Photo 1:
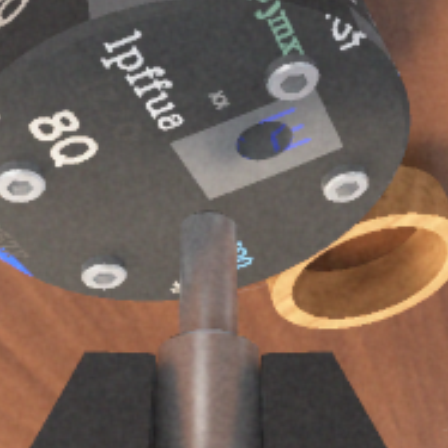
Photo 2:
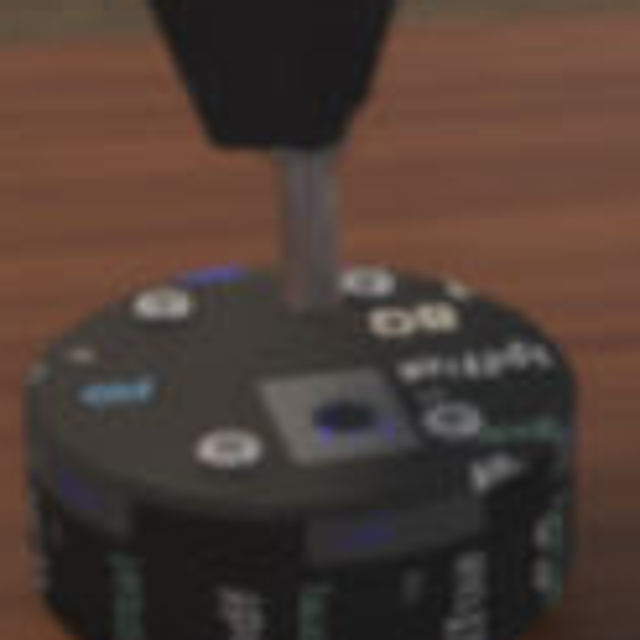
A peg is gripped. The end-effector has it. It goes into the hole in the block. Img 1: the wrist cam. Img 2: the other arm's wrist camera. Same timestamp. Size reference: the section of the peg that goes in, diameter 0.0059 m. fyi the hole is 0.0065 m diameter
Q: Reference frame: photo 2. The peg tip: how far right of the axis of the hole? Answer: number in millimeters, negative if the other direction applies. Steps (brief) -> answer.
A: Leading end at (312, 314), hole at (345, 417)
Gap along the axis ≈ 6.9 mm
Pushed straight in, it lands at (313, 379)
Its miss has a component of 31.7 px left
Scale that way ≈ 10.51 px/mm
Offset = 31.7 / 10.51 = 3.0 mm
Answer: -3.0

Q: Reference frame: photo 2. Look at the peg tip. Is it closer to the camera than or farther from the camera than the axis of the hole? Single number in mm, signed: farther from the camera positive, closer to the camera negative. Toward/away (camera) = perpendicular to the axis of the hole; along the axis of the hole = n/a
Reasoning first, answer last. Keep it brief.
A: Photo 2: leading end at (312, 314), hole at (345, 417)
Photo 1: leading end at (208, 220), hole at (264, 141)
Let g be the gap along the axis, d the offset away from photo 2's camera, and s the offset to the right in photo 2
s ≈ -3.0 mm
In photo 2 it looks 9.8 mm out along the axis: 0.89 g + 0.46 d = 9.8
In photo 1 it looks -8.3 mm across the axis (right is positive): -1.0 d + 0.09 s = -8.3
Solving: g = 6.9 mm, d = 8.0 mm
Answer: +8.0

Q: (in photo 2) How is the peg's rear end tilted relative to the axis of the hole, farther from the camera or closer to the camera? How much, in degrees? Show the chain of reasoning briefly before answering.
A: Leading end at (312, 314)
10 mm back along its center line: (307, 212)
If it were straight, that would be at (311, 218)
The difference has a component of 7.5 px farther from the camera
At about 4.16 px/mm, that's 7.5 / 4.16 = 1.8 mm
Its rear end leans asin(1.8 / 10) = 10° that way, so its leading end points closer to the camera
Answer: 10° farther
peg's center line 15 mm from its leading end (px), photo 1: (208, 341)
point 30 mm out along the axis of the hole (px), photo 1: (335, 371)
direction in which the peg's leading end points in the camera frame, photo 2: [0.03, 0.98, 0.18]
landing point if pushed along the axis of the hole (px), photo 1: (197, 173)
